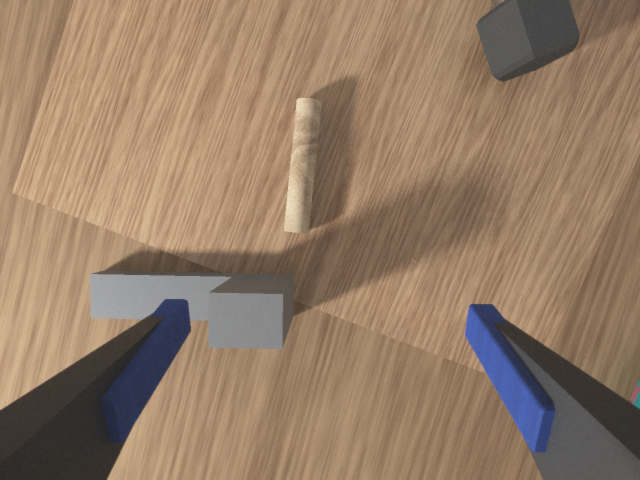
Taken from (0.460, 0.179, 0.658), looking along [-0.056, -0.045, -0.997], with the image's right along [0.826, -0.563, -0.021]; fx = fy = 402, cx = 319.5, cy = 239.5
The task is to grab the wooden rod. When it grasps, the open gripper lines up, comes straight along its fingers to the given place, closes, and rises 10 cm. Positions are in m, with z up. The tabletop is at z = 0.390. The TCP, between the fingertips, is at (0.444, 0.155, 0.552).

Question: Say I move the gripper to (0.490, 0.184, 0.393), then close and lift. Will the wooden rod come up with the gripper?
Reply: No

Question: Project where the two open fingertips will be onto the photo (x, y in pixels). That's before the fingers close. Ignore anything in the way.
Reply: (305, 177) and (419, 178)
